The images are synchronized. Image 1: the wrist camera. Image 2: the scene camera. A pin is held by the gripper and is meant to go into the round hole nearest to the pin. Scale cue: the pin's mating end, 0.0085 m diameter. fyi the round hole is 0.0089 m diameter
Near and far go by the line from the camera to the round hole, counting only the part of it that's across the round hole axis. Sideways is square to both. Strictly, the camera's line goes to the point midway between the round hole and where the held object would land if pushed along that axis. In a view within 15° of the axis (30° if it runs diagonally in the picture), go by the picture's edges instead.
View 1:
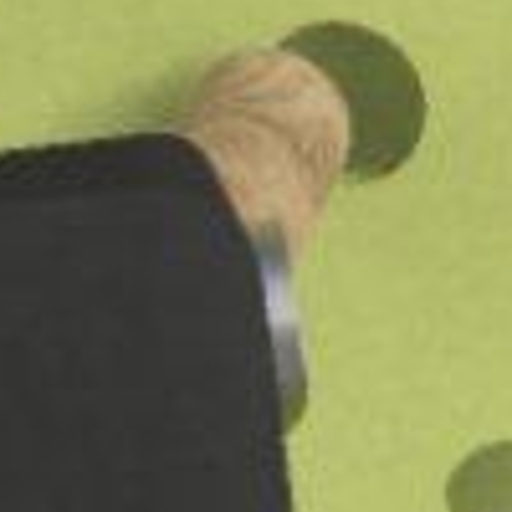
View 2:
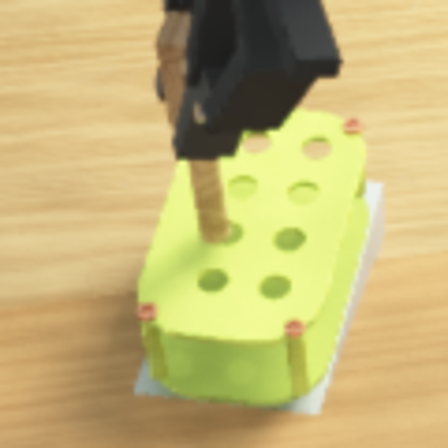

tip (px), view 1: [268, 124]
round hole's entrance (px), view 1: [340, 103]
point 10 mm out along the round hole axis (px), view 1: [301, 176]
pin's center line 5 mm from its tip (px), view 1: [246, 167]
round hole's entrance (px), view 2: [227, 233]
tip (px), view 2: [215, 232]
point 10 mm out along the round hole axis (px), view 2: [223, 206]
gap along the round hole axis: 1.9 mm
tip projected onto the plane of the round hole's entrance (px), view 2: [215, 237]
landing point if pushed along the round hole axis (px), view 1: [276, 111]

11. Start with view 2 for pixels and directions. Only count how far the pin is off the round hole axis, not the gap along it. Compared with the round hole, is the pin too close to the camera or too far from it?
Too close

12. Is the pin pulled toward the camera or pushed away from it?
pulled

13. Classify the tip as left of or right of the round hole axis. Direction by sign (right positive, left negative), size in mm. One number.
-3.3

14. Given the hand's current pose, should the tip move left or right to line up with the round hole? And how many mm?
right, 3.3 mm

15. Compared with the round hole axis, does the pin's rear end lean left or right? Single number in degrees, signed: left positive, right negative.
1

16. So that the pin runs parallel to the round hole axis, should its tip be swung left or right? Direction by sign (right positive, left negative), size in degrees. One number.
-1

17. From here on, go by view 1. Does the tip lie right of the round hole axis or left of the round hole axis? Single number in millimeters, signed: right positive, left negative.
-2.6

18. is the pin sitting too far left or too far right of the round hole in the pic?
too far left
